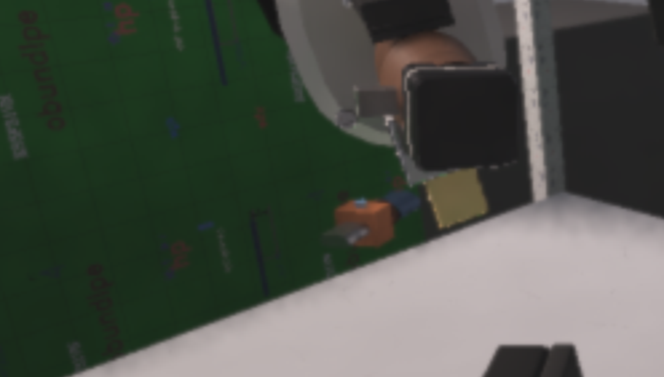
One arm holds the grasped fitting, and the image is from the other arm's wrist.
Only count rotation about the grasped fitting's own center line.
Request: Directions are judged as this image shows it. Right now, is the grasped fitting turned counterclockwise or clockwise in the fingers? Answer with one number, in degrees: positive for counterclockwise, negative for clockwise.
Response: -14.6
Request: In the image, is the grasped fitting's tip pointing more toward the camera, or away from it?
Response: toward
